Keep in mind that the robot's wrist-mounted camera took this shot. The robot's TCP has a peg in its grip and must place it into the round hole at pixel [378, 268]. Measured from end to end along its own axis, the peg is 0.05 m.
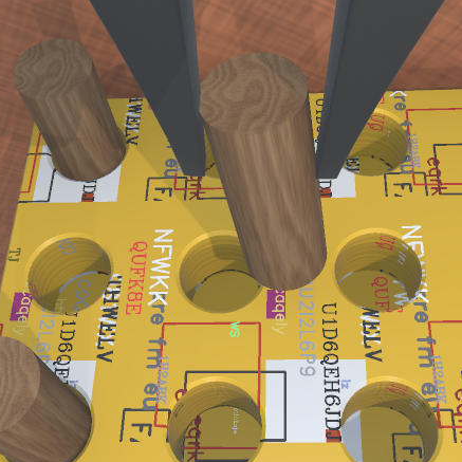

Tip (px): (286,254)
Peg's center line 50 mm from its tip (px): (251,92)
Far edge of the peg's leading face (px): (290,221)
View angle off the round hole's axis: 27.1°
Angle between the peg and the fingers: 11.2°
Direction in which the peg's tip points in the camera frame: [0.15, 0.52, 0.84]
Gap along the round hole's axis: 8 mm
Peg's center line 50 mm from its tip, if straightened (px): (279,107)
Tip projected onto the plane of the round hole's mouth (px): (286,271)
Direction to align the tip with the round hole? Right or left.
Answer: Right
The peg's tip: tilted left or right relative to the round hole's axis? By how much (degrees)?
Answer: Right, 5.5°
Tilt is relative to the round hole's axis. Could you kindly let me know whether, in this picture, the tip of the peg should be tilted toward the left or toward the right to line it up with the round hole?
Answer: The tip should be tilted toward the left.
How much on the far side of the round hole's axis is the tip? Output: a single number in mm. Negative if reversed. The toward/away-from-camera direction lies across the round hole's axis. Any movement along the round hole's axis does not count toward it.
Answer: -3
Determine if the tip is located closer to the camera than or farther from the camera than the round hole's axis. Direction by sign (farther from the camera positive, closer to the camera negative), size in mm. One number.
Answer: -3
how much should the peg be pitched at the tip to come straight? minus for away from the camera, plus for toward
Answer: -3.3°
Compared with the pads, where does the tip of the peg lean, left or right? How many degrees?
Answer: Right, 8.9°
